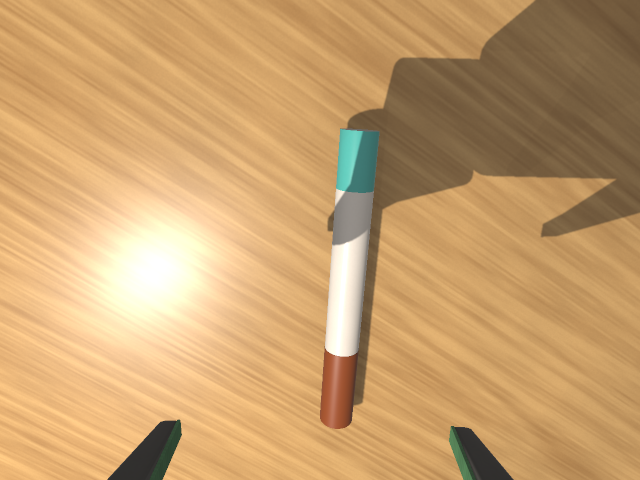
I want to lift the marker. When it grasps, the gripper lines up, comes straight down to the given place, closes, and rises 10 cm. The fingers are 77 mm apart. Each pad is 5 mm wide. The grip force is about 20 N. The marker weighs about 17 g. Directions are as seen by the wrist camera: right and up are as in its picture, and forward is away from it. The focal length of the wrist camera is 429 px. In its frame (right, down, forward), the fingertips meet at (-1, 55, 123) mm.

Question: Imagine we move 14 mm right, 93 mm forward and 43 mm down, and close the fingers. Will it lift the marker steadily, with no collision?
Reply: No

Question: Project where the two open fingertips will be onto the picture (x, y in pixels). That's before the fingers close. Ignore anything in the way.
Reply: (268, 433) and (421, 436)

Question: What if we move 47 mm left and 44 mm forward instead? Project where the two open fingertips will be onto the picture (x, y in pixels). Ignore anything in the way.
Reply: (97, 377) and (295, 382)

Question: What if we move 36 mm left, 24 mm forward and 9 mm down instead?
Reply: (100, 422) and (324, 427)

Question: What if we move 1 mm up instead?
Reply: (181, 422) and (449, 428)

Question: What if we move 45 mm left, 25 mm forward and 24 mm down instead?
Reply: (73, 466) and (297, 471)
